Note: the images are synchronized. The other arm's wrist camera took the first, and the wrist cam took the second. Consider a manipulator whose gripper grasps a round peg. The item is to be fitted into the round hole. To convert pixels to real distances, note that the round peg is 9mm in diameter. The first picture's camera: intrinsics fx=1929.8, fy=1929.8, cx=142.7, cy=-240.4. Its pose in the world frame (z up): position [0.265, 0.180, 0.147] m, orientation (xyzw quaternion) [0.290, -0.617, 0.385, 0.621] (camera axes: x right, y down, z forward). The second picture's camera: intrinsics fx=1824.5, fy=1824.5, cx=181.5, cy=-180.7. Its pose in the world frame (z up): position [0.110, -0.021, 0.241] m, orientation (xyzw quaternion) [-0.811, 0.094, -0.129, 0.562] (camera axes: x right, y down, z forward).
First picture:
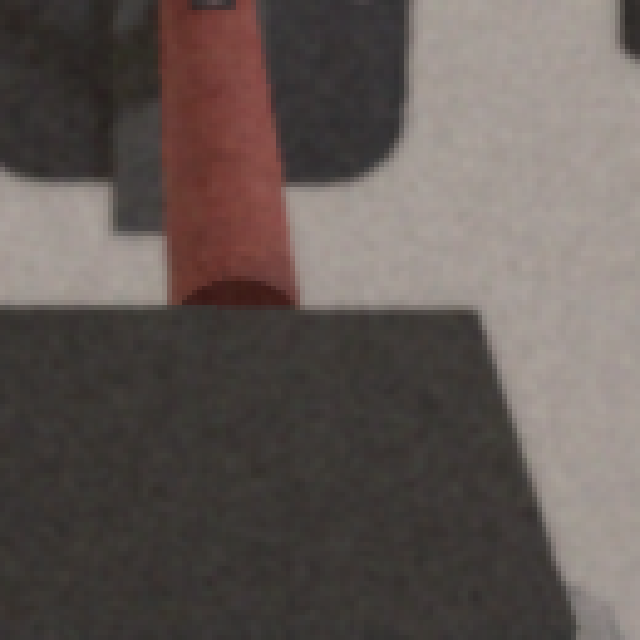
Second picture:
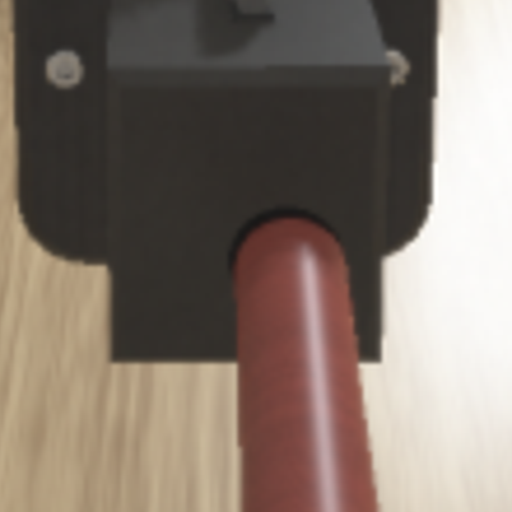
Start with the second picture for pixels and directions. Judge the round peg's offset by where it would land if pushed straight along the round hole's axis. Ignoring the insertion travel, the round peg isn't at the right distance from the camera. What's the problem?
It's too close to the camera.
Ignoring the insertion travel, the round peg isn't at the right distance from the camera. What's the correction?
Move it farther from the camera.
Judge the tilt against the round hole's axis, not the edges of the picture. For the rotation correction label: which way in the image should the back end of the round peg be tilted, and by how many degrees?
Right, 1.7°
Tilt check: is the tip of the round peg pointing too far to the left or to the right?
right
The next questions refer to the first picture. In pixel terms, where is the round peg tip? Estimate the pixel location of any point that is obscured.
(237, 340)
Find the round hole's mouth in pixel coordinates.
(173, 426)
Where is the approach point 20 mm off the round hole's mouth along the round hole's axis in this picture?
(169, 253)
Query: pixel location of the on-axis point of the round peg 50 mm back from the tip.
(210, 44)
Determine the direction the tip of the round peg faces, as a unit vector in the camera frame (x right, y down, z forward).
[0.00, 0.24, -0.97]
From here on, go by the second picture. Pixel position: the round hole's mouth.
(285, 260)
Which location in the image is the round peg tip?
(290, 269)
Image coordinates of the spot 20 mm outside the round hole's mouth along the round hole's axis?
(302, 384)
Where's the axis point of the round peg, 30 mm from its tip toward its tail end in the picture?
(307, 489)
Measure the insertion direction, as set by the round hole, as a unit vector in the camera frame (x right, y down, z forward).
[-0.01, -0.24, 0.97]
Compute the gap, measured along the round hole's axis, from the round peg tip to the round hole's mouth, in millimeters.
9.8 mm
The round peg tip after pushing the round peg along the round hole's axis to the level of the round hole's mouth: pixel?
(283, 215)
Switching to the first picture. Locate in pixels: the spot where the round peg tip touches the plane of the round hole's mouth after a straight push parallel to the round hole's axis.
(244, 431)
